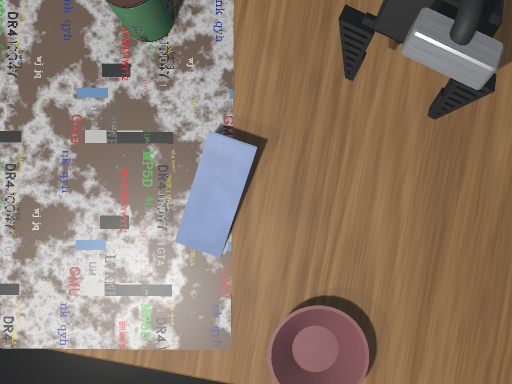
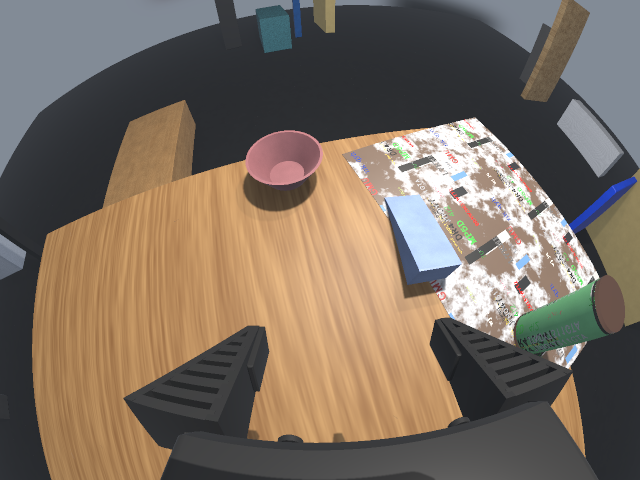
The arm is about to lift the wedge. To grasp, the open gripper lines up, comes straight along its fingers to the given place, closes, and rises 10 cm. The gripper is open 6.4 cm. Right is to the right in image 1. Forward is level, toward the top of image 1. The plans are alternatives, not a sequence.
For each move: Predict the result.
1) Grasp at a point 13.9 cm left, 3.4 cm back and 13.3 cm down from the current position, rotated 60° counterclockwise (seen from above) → It slips out of the fingers as they lift.
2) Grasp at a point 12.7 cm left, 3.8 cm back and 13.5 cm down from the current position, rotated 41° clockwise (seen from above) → It slips out of the fingers as they lift.
